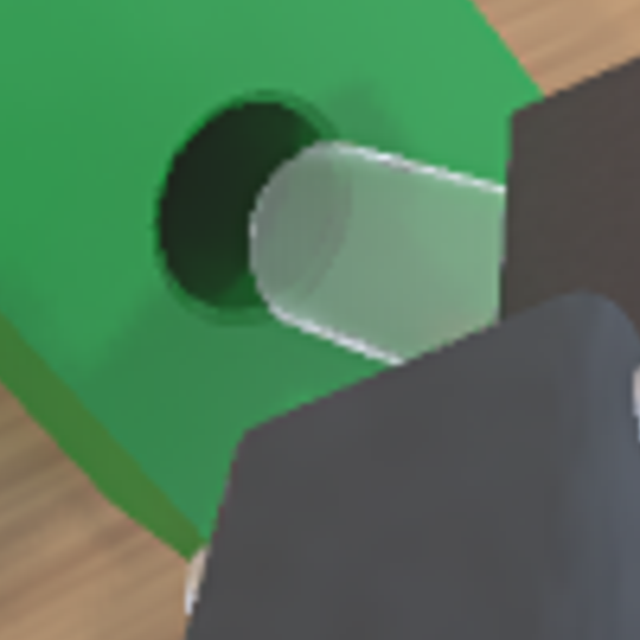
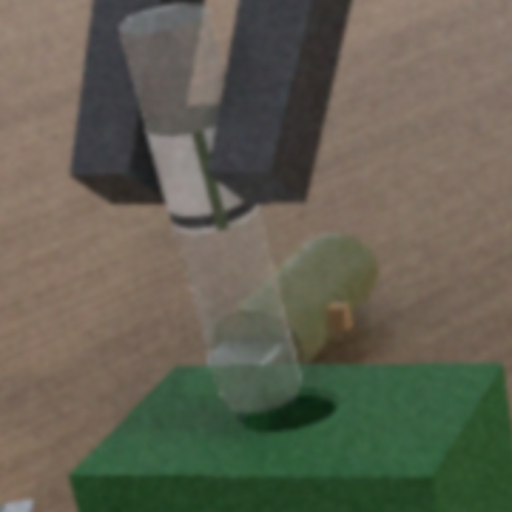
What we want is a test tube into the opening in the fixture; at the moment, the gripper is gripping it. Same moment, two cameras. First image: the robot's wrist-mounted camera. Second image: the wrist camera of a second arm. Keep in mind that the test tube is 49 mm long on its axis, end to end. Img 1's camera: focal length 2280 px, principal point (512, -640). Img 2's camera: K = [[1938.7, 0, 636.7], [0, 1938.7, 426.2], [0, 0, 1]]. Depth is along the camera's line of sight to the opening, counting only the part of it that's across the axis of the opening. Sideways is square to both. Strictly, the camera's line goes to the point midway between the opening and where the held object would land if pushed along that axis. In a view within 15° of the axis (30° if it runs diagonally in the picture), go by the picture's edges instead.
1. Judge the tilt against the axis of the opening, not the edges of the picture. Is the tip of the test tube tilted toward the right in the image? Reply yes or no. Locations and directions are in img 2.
yes

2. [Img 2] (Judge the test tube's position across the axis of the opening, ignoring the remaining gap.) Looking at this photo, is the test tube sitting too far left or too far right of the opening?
It's sitting too far left.

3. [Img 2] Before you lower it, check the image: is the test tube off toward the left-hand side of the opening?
Yes

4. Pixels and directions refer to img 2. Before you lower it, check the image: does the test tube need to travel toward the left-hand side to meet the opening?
No

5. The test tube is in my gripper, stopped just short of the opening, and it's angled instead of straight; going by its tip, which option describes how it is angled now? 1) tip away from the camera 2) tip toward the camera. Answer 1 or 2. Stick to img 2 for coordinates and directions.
1
